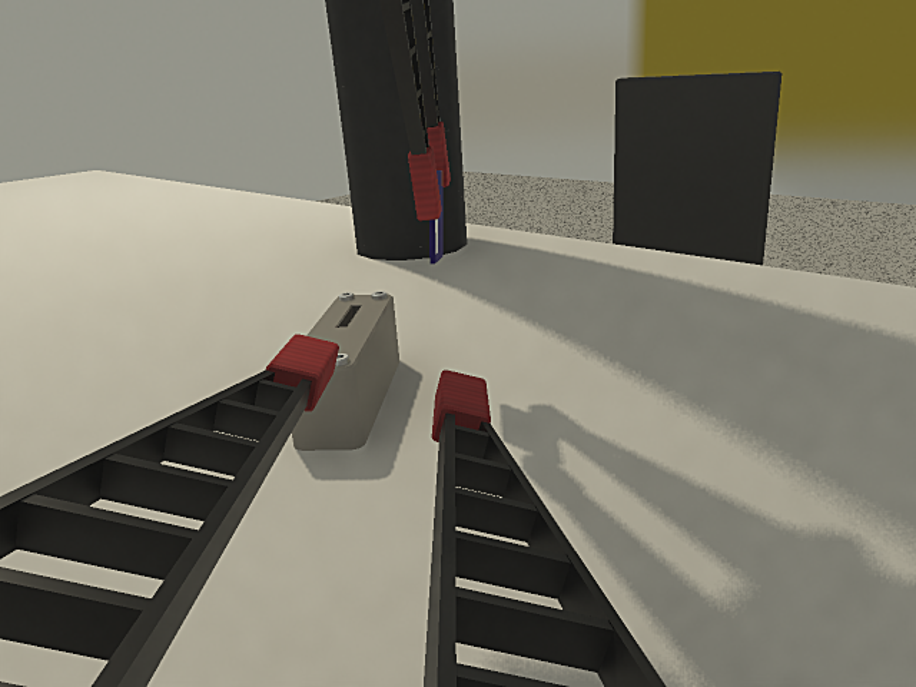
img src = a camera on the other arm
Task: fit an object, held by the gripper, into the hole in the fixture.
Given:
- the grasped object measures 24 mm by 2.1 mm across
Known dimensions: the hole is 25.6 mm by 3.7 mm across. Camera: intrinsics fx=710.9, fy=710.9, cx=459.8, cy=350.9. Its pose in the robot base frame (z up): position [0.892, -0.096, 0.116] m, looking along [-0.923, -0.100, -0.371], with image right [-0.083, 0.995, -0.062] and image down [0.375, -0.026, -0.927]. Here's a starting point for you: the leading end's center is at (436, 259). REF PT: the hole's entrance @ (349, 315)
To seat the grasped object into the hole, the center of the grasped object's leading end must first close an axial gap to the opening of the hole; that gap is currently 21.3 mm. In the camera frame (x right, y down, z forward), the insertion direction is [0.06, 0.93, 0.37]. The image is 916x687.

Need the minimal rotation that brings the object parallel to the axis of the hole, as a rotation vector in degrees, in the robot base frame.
[3, 8, 0]
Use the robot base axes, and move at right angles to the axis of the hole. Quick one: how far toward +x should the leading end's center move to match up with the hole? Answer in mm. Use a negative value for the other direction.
-2.8
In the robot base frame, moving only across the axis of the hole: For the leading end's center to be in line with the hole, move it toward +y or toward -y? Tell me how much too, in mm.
-y, 36.1 mm
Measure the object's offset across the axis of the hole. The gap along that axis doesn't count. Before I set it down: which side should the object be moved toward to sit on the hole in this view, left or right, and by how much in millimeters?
Left, 34.8 millimeters
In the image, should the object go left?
Yes
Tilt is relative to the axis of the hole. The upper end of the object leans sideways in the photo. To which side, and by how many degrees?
Right, 4.3°
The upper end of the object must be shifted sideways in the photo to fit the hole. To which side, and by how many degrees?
Left, 4.3°
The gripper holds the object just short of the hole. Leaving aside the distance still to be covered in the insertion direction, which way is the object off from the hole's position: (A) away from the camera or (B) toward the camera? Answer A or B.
B
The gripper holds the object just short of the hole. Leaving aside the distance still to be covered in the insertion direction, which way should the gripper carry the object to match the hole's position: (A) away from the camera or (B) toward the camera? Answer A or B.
A
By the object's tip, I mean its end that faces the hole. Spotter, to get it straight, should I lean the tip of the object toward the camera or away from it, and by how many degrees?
Away from the camera, 7.4°
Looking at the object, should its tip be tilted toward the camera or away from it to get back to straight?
away
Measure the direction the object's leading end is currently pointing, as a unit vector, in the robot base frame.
[0.14, -0.05, -0.99]
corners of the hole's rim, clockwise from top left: (351, 305), (360, 304), (346, 326), (336, 327)
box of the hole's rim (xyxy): [336, 304, 360, 327]
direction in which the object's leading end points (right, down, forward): [0.00, 0.97, 0.24]
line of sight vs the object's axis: 83.4°
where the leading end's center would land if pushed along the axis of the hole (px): (441, 314)
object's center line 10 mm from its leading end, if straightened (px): (434, 233)
